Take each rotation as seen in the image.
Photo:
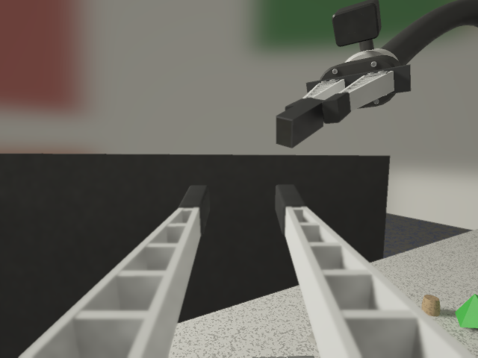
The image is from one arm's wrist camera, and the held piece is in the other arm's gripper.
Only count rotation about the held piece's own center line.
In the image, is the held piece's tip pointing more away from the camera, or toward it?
toward
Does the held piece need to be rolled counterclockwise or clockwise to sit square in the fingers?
counterclockwise
